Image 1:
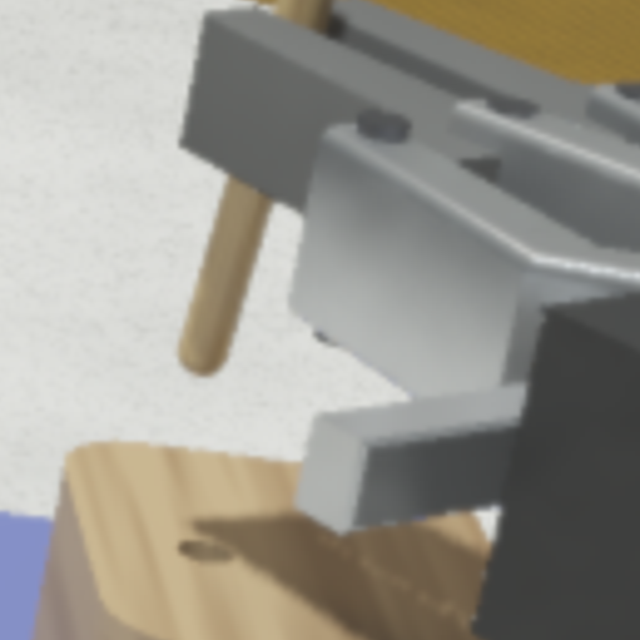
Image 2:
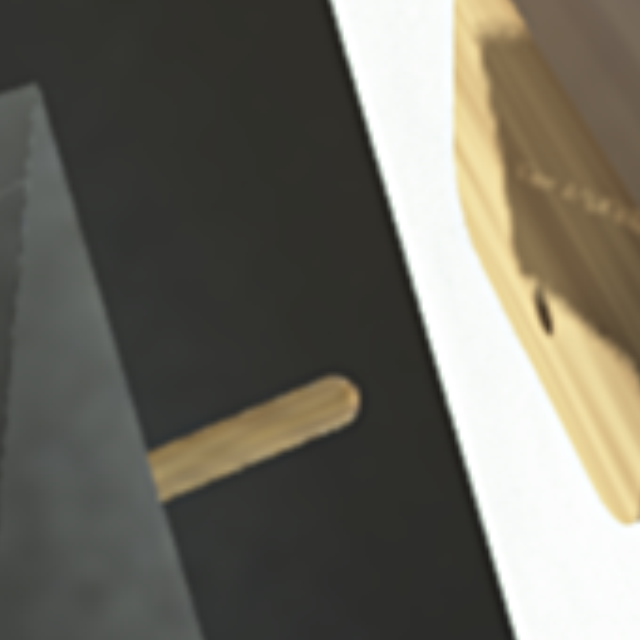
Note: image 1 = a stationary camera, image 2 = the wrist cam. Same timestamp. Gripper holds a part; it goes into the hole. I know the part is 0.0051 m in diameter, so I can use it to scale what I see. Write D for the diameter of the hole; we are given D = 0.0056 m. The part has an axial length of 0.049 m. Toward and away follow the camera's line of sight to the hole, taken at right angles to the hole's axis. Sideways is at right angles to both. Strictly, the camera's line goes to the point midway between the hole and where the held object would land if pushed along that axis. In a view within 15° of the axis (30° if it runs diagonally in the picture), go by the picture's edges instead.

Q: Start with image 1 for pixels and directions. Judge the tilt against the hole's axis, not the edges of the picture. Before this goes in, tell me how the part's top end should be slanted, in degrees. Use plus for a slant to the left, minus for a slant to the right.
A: +4°
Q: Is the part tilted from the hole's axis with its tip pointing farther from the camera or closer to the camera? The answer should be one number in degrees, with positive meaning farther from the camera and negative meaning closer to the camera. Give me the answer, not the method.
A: +10
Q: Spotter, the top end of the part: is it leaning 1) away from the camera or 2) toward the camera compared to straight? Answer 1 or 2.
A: 2
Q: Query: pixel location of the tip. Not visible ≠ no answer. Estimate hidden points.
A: [197, 372]
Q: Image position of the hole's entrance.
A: [204, 552]
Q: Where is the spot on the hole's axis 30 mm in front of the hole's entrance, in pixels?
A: [256, 290]
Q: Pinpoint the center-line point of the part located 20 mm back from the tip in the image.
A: [244, 210]
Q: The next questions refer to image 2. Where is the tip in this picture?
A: [354, 392]
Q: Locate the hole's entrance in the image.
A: [543, 311]
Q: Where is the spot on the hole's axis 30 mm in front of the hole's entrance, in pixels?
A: [261, 391]
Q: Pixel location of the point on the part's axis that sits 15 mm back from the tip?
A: [227, 446]
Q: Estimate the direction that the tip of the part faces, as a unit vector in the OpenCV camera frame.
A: [0.92, -0.39, 0.03]
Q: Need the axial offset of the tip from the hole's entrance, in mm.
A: 20.3
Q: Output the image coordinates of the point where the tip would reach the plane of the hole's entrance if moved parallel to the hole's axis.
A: [542, 339]
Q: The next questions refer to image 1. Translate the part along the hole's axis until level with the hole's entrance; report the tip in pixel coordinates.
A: [162, 548]
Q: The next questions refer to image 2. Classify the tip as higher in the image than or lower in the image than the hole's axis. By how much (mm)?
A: 2.8 mm lower
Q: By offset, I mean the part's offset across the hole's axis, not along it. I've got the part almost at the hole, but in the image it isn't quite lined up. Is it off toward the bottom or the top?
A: bottom
